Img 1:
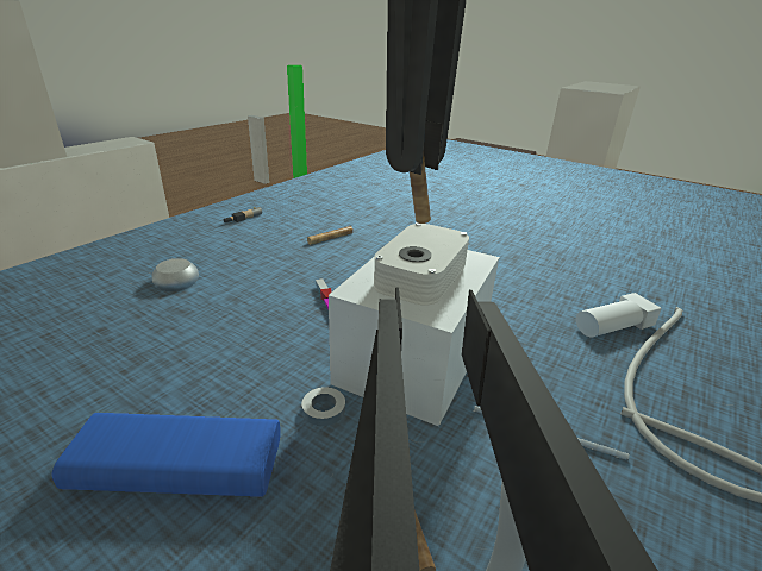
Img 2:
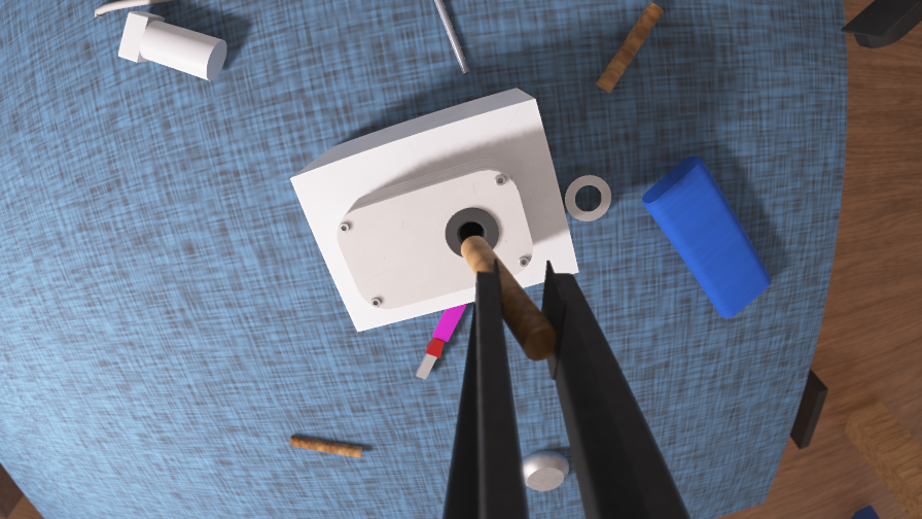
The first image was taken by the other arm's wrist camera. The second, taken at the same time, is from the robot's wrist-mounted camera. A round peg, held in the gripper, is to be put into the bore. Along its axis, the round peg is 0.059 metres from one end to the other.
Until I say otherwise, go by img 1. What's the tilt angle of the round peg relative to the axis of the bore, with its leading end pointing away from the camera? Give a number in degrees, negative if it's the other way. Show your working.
If it were straight, the round peg would be seen about 69° from end-on
It's seen about 58° from end-on
Its rear end leans 69 - 58 = 11° nearer to the camera, so its leading end points further from the camera
=> 11

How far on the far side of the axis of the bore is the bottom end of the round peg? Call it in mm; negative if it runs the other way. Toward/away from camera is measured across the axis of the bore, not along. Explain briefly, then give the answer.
Img 1: leading end at [423, 219], bore at [415, 253]
Img 2: leading end at [474, 248], bore at [472, 234]
Let g be the gap along the axis, d the offset away from img 1's camera, and s the offset to the right in img 1
s ≈ 3.1 mm
In img 1 it looks 21.0 mm out along the axis: 0.9 g + 0.43 d = 21.0
In img 2 it looks 0.5 mm across the axis (right is positive): -0.82 d - 0.57 s = 0.5
Solving: g = 24.7 mm, d = -2.8 mm
=> -2.8

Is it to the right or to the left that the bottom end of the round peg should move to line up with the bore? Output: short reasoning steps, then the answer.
Leading end at [423, 219], bore at [415, 253]
Gap along the axis ≈ 24.7 mm
Pushed straight in, it lands at [420, 255]
Its miss has a component of 4.8 px to the right
Scale that way ≈ 1.56 px/mm
Offset = 4.8 / 1.56 = 3.1 mm
=> left
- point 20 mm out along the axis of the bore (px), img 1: [417, 224]
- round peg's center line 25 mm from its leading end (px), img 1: [418, 183]
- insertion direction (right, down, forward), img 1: [-0.04, 0.87, 0.50]
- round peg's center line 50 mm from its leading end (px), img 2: [528, 325]
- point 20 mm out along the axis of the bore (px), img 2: [472, 254]
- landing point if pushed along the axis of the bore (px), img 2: [473, 224]

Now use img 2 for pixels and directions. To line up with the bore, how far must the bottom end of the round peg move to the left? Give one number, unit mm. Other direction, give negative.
0.6
